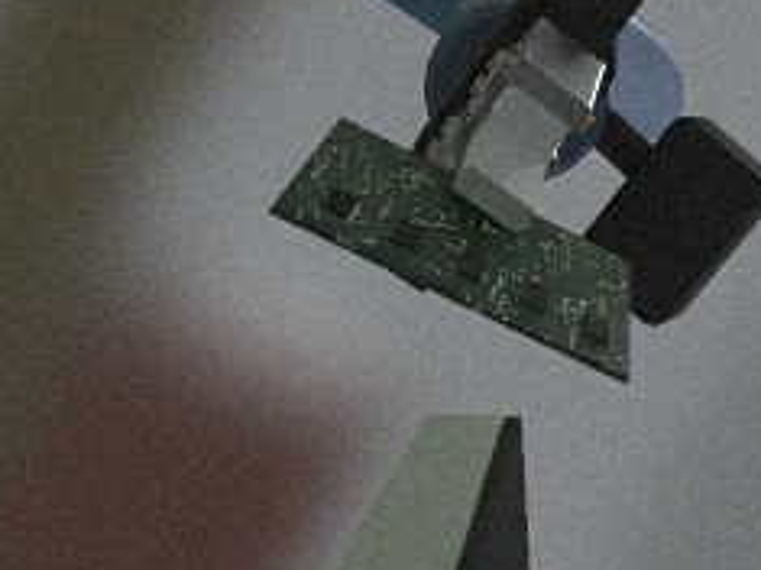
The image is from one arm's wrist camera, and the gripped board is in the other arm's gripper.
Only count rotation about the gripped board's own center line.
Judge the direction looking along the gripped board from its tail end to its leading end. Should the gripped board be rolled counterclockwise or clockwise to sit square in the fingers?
Counterclockwise

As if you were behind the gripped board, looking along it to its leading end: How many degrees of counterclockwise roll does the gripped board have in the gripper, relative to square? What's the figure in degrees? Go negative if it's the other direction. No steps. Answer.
-9

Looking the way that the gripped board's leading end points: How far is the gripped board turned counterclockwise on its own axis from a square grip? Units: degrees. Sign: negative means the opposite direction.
-9

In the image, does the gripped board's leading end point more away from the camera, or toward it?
Toward
